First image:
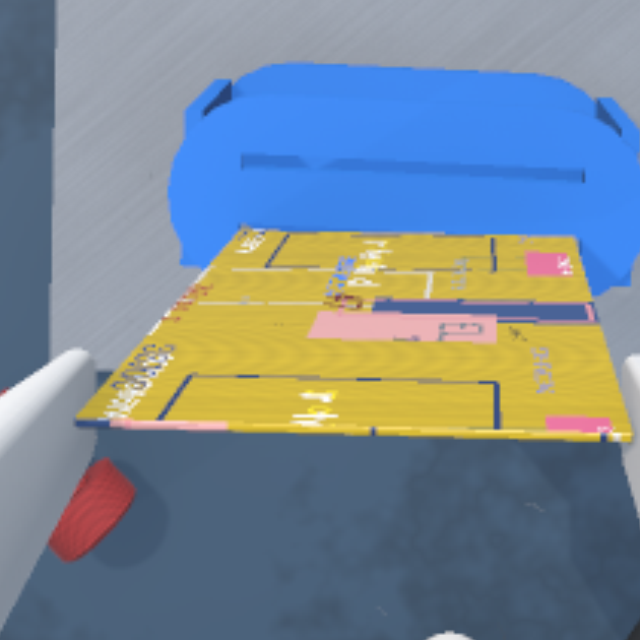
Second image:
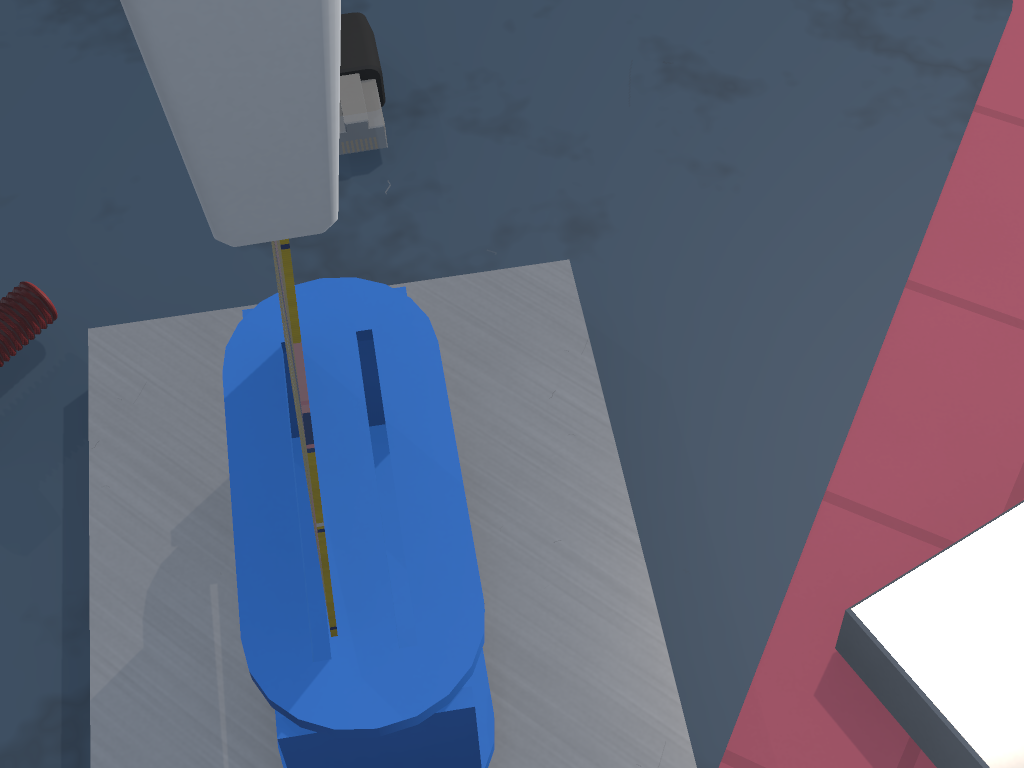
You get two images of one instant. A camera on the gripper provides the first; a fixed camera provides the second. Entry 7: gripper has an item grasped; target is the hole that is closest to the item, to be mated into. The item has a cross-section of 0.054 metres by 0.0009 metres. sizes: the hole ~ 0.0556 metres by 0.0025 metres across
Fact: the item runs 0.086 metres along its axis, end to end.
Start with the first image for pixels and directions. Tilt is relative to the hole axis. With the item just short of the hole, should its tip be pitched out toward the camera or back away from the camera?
Out toward the camera
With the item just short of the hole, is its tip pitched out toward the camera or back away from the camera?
Back away from the camera
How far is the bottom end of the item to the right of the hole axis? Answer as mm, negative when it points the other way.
-0.7
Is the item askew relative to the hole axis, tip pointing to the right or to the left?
Right
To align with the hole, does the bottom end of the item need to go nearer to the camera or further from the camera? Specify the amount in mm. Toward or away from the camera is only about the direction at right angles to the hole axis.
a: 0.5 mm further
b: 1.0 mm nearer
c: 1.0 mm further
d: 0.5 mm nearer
c
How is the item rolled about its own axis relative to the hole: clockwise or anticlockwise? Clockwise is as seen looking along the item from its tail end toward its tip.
Anticlockwise
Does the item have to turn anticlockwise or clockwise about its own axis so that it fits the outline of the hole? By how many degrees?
Clockwise, 2°
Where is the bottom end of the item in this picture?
[405, 235]
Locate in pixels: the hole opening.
[409, 239]
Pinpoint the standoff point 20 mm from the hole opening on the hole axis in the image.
[408, 277]
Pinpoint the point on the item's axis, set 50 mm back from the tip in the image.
[380, 324]
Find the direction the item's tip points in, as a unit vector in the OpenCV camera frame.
[0.06, -0.04, 1.00]
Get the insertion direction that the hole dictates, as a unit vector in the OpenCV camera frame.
[0.01, -0.10, 1.00]
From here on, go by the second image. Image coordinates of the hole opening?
[304, 489]
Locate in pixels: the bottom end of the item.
[309, 478]
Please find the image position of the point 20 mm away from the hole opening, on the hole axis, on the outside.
[284, 406]
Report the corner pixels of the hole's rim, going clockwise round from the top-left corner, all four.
[280, 342], [297, 340], [331, 659], [312, 662]
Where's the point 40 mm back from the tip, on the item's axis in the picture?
[283, 282]
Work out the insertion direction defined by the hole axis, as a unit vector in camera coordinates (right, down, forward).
[0.03, 0.61, 0.80]
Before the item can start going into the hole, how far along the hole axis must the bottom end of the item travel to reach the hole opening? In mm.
1.5 mm
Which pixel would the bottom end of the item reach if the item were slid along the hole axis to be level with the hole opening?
[310, 484]
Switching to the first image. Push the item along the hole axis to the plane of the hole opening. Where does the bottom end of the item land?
[405, 233]
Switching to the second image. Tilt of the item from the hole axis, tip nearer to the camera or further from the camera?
Nearer
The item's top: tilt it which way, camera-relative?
Toward the camera.
